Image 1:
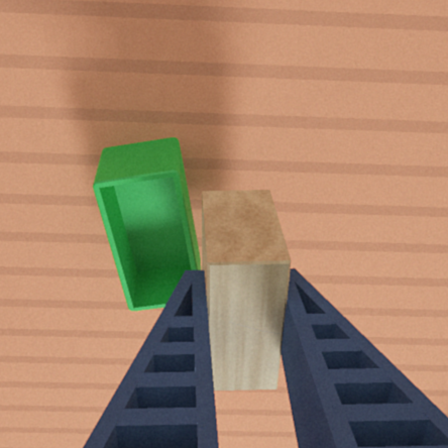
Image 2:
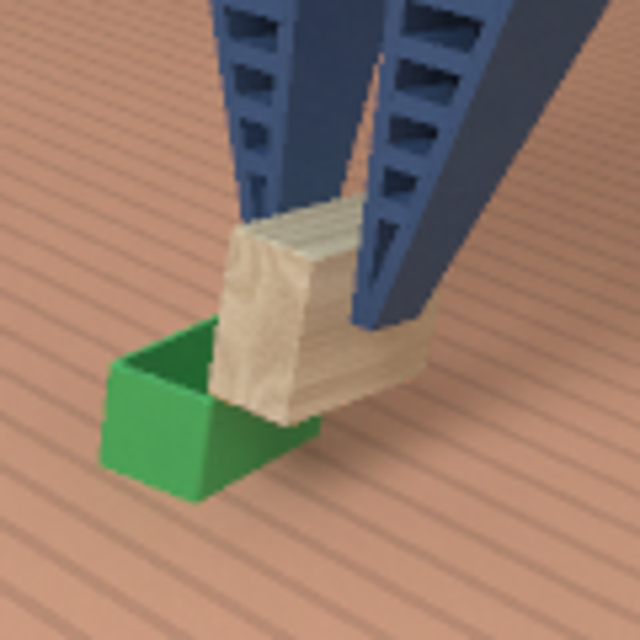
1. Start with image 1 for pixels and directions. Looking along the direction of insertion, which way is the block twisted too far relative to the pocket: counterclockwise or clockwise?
clockwise
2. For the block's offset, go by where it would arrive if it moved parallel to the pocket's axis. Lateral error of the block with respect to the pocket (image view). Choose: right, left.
Right
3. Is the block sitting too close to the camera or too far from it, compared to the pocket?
Too far
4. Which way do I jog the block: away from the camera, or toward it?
toward
